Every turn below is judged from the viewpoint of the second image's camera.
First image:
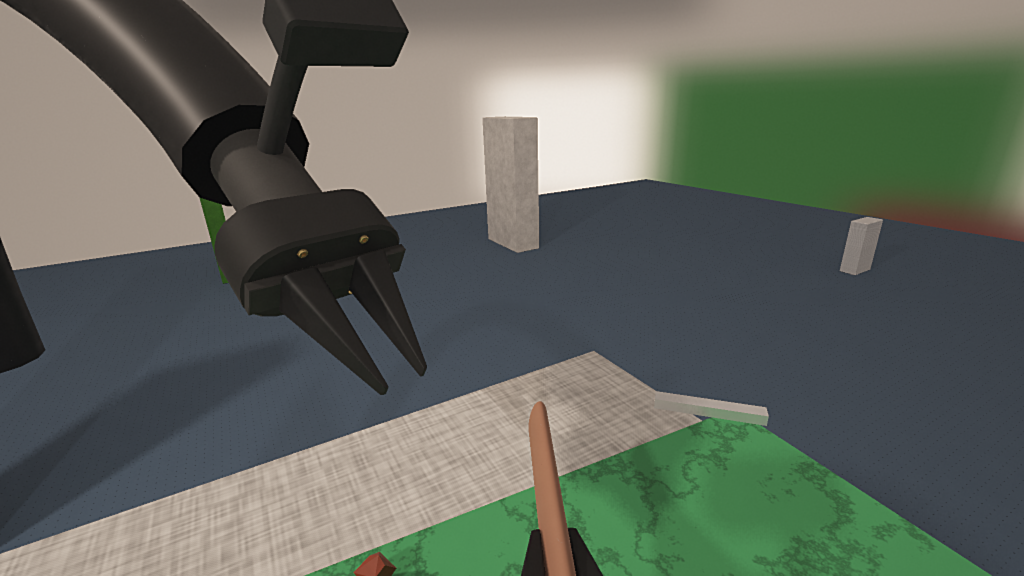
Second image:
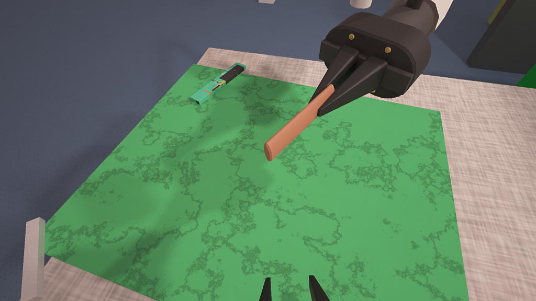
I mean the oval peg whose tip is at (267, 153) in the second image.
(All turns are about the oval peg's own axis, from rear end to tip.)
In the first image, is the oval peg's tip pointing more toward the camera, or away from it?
Away

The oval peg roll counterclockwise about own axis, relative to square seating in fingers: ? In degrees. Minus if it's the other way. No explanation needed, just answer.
6

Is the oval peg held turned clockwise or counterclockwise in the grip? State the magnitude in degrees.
Counterclockwise, 6°
